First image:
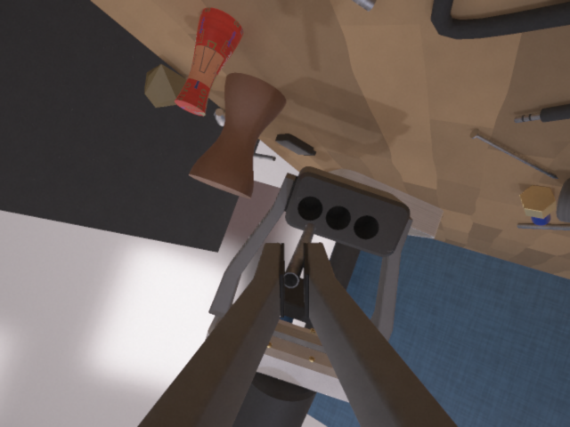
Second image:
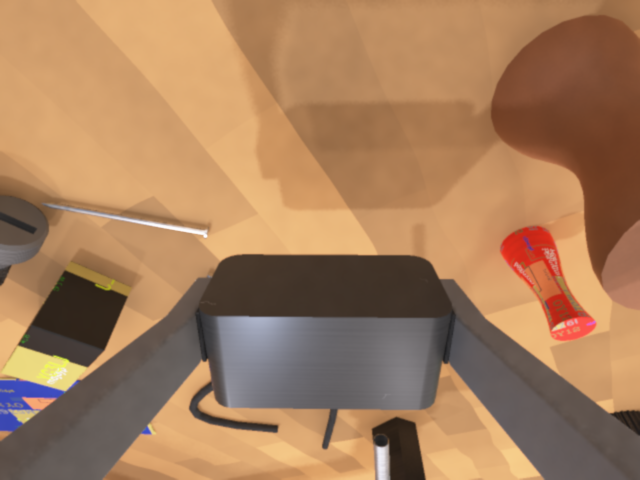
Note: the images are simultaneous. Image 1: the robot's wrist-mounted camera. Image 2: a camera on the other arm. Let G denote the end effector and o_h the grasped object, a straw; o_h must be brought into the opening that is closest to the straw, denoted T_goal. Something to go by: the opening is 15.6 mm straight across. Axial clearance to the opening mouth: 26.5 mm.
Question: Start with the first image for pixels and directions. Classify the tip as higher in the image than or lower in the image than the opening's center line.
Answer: lower
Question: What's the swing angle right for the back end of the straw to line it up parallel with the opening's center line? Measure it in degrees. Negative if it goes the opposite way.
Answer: 5
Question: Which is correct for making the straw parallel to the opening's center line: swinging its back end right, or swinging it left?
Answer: right
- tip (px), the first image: (310, 228)
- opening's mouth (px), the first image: (310, 208)
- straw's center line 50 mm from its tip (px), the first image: (298, 259)
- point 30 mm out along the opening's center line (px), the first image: (309, 220)
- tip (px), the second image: (381, 440)
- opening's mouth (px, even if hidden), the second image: (389, 378)
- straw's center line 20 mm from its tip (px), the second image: (382, 474)
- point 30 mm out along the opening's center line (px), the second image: (383, 435)
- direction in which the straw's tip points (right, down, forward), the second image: [-0.09, -0.90, -0.43]
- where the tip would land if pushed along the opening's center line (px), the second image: (386, 388)
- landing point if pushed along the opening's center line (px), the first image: (310, 216)
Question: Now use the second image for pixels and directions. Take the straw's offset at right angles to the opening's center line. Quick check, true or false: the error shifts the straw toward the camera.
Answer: True
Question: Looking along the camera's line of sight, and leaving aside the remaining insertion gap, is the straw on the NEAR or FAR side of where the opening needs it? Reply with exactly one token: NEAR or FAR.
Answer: NEAR
